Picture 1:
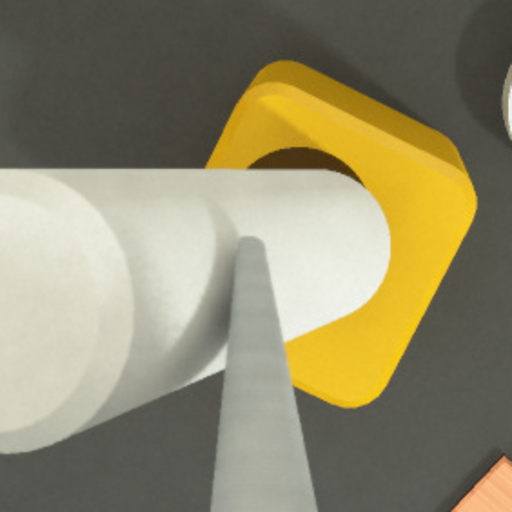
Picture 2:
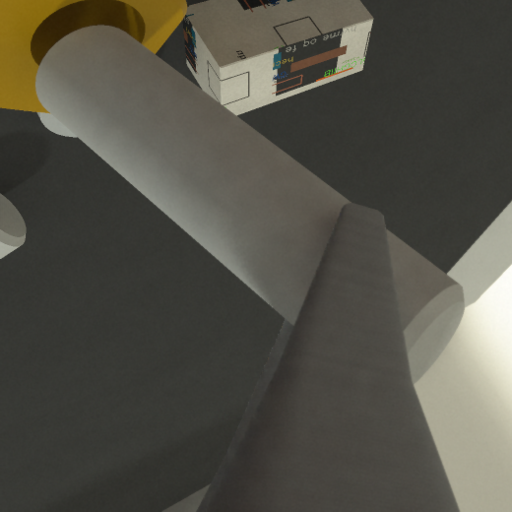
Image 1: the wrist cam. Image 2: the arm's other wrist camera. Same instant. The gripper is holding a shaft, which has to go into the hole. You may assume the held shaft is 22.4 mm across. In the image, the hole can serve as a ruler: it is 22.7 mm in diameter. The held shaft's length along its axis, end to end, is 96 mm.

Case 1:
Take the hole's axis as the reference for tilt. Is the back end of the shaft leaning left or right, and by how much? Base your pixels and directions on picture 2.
Right, 15°
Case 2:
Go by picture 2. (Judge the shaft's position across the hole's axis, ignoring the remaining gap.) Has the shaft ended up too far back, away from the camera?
Yes
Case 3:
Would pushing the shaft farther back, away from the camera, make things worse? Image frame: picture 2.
Yes
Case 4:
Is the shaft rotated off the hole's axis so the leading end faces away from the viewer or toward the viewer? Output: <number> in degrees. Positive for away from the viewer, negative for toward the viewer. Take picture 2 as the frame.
+9
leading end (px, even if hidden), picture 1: (321, 244)
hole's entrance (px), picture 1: (299, 219)
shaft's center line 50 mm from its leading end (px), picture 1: (201, 268)
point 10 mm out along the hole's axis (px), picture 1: (296, 235)
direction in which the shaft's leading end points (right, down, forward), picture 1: [0.24, 0.07, 0.97]
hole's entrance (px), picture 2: (90, 39)
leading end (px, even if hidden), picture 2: (85, 69)
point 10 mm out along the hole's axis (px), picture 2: (109, 73)
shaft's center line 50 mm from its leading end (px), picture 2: (243, 197)
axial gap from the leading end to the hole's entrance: 0.005 m
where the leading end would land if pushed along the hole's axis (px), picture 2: (76, 53)
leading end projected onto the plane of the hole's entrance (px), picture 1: (321, 236)
